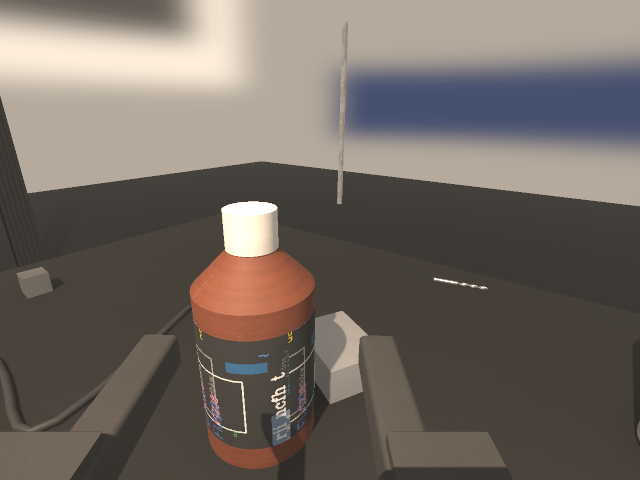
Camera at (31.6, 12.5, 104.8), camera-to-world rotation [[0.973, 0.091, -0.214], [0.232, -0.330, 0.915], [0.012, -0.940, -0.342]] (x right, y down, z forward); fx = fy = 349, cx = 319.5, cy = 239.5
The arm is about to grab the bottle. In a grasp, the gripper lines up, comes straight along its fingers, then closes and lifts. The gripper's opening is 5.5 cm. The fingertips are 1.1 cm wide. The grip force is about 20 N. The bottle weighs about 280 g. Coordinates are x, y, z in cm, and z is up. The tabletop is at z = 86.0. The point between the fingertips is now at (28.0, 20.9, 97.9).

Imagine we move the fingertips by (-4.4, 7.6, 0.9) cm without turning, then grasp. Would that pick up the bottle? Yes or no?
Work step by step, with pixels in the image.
Open fingertips: (190, 233) and (295, 234)
Their height above the table: 12.8 cm
Way in: clear.
The fingers overlap it by 1.4 cm from their tips.
Width at the pads: 2.7 cm
Once gripped, the pads press on it head-on.
Weight: about 280 g
Center of mass: (257, 345)
The pads can hold that.
Answer: Yes

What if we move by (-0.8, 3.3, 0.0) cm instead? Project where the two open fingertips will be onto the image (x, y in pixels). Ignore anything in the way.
(212, 294) and (349, 295)

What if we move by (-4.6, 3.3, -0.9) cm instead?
(135, 301) and (262, 302)

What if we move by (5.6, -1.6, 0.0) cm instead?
(354, 429) and (589, 430)

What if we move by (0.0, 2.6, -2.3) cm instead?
(226, 357) and (364, 357)
